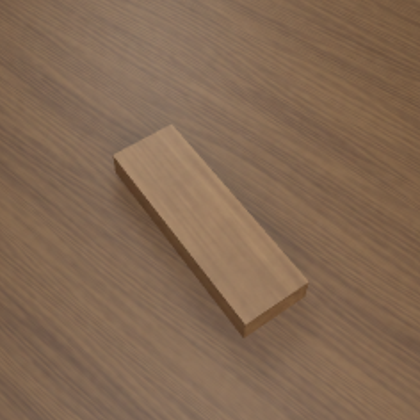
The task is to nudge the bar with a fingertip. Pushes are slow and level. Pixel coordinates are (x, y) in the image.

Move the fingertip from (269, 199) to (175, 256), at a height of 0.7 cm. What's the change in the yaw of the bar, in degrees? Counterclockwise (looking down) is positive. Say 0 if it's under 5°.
-39
